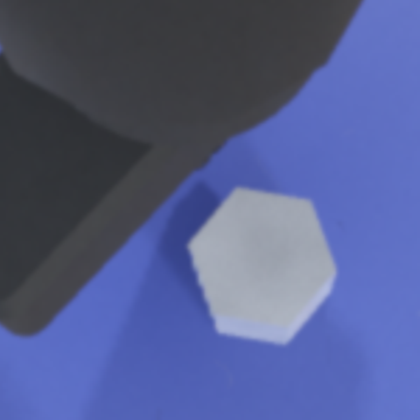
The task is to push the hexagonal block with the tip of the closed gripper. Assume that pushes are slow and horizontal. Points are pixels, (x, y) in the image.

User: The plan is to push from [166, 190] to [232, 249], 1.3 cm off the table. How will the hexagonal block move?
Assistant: It slides along with almost no turn.
